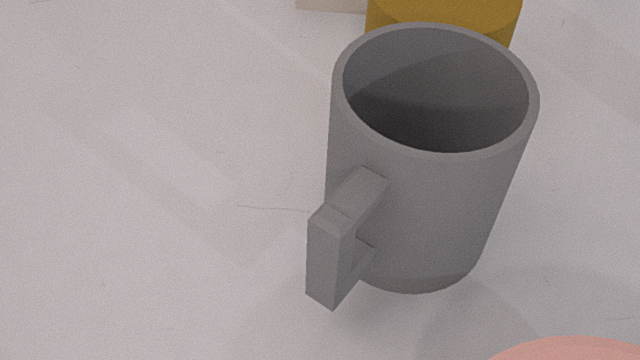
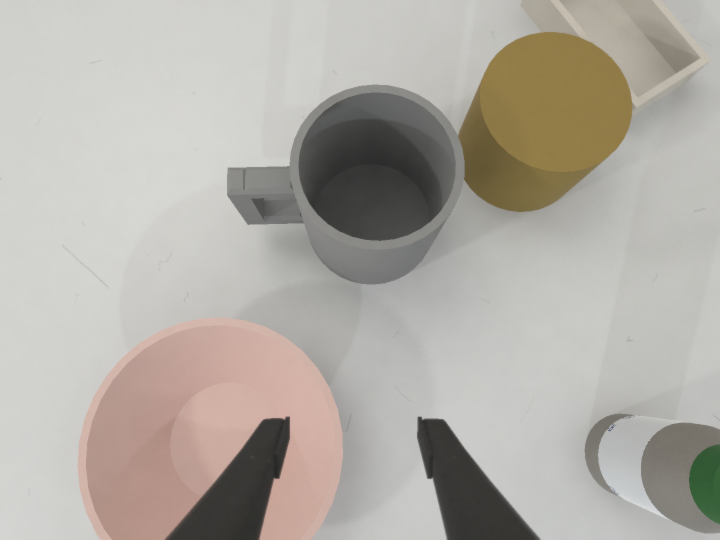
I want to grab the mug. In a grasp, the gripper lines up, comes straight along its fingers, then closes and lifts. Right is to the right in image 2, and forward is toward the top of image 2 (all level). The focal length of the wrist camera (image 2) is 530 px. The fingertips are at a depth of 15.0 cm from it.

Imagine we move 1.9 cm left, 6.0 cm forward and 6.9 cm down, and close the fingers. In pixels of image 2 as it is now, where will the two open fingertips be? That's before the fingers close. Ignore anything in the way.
[269, 268] and [352, 268]

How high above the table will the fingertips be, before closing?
4.9 cm

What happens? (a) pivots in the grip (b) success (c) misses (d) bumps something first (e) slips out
d

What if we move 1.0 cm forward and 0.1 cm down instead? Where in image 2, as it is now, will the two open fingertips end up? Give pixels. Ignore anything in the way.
[290, 389] and [414, 389]

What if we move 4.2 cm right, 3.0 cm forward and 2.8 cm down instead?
[423, 329] and [526, 330]

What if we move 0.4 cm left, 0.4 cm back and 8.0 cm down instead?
[301, 419] and [385, 419]

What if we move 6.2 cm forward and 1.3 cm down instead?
[299, 228] and [408, 229]
